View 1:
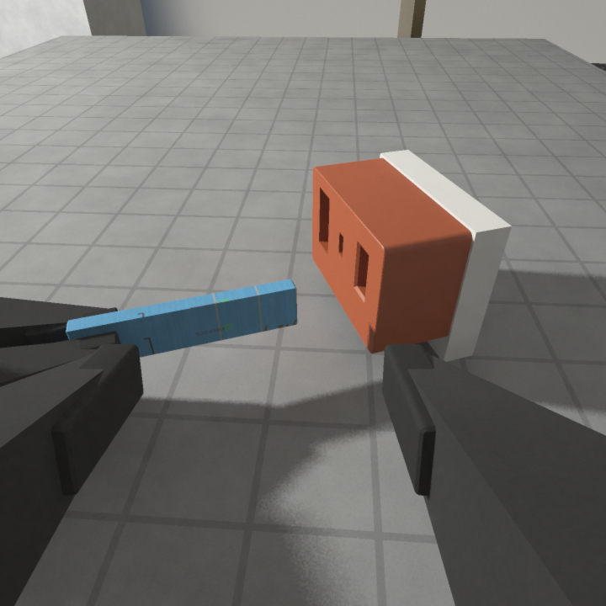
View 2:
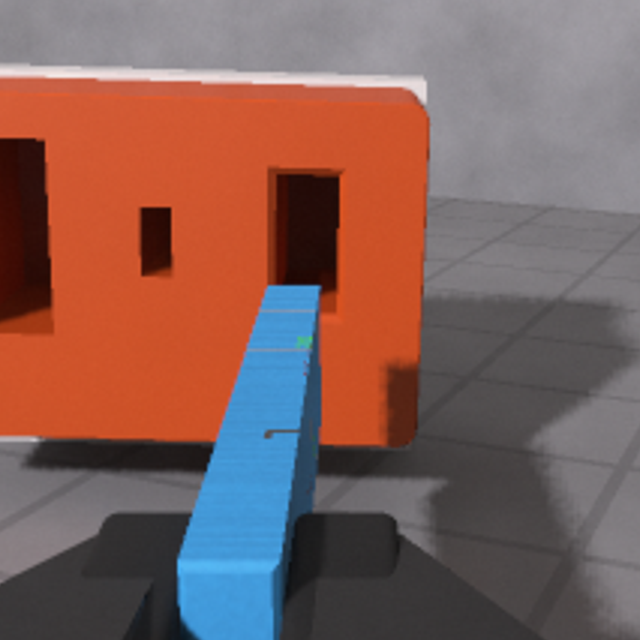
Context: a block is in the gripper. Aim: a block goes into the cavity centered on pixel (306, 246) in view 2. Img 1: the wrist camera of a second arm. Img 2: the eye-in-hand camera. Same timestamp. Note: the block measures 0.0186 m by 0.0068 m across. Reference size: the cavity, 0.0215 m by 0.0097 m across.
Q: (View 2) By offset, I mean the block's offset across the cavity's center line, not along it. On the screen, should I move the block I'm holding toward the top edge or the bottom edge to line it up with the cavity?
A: top

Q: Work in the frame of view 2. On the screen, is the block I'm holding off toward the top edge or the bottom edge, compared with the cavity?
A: bottom
